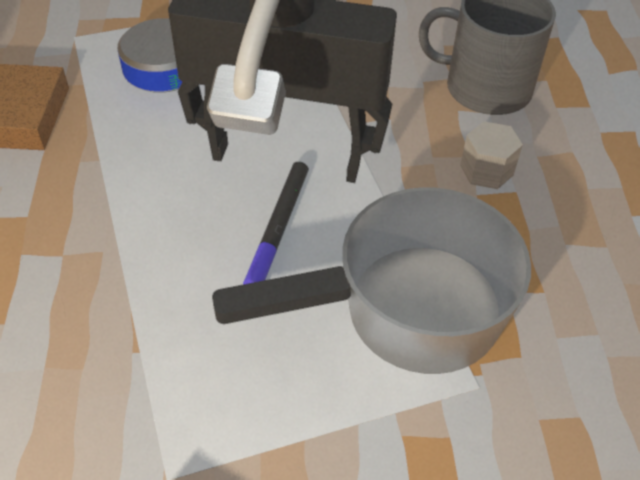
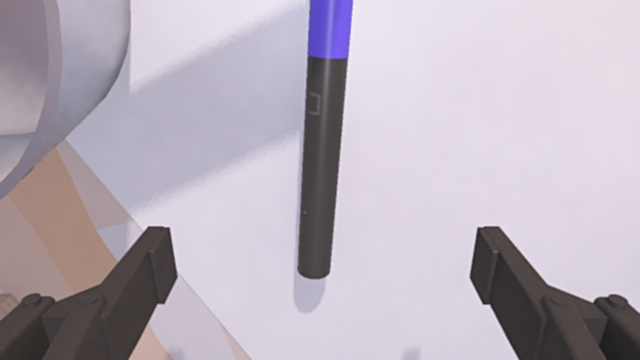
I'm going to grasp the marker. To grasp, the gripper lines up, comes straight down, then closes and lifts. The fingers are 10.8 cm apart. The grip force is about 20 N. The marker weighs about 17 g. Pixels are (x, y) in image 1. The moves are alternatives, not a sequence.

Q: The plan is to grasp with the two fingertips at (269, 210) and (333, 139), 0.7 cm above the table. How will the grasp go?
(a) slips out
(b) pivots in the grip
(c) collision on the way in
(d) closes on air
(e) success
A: c

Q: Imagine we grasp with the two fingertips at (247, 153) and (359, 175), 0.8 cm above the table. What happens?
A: It's held firmly, and lifts cleanly.

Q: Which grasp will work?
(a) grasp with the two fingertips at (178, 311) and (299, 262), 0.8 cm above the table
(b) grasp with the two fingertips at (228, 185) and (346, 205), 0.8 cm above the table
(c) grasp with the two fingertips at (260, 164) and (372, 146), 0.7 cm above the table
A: (b)

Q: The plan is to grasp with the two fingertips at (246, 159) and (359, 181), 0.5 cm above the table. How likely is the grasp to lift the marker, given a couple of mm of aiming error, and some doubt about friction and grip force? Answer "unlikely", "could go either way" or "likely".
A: likely

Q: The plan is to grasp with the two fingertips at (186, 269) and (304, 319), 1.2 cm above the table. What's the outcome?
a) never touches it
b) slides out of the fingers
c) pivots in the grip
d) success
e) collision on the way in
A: e
